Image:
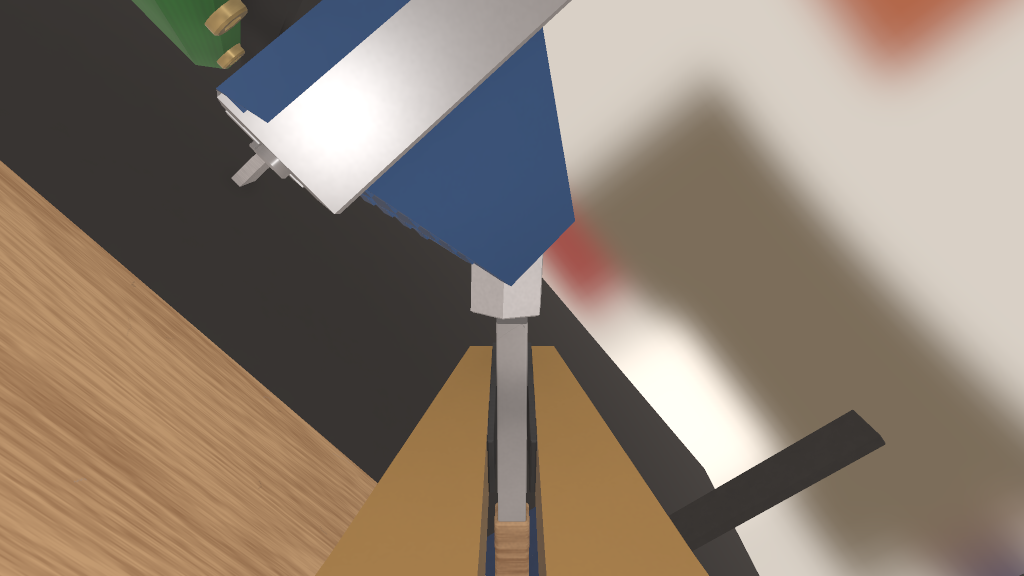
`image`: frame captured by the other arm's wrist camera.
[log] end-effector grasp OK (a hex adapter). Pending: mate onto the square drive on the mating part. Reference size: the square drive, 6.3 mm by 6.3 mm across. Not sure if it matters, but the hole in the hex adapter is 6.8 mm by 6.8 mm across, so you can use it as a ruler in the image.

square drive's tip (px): (512, 318)
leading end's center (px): (506, 309)
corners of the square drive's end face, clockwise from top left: (496, 313), (527, 313), (527, 323), (496, 323)
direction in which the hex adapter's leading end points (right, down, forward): [-0.04, 0.97, 0.23]
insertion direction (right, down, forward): [0.00, 0.96, 0.28]
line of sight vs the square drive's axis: 70°
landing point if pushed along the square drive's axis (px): (506, 320)
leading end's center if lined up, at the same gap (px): (512, 306)
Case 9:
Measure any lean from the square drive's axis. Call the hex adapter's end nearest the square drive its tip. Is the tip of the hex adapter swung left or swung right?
It's swung left.
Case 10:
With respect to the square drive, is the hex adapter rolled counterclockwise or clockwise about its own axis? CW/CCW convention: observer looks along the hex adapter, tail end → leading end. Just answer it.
counterclockwise
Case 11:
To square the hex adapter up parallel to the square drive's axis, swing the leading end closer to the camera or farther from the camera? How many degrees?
3° farther
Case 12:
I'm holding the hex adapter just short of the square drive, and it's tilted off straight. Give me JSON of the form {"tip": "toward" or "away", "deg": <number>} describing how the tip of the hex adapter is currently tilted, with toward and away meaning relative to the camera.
{"tip": "toward", "deg": 3}
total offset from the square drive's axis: 1.7 mm
